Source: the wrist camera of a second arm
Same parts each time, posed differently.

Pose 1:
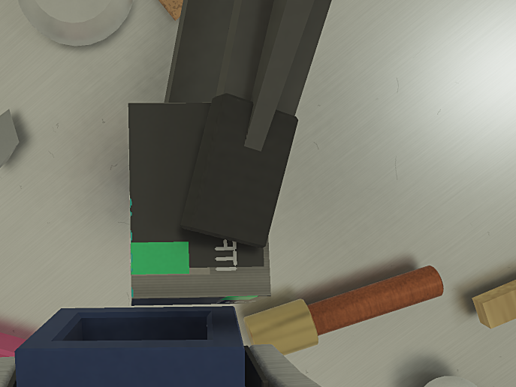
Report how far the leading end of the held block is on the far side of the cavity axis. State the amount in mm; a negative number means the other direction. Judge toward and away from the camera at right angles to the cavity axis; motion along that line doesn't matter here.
-2.0
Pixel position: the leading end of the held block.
(195, 301)
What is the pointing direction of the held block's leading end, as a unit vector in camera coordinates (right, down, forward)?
[0.02, 0.99, -0.12]

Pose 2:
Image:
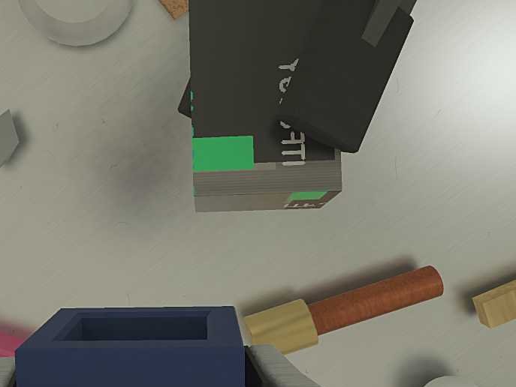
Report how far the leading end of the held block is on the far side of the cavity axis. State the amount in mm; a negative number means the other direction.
-3.2
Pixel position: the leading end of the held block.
(261, 202)
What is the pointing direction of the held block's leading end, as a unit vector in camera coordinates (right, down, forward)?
[0.02, 1.00, -0.05]
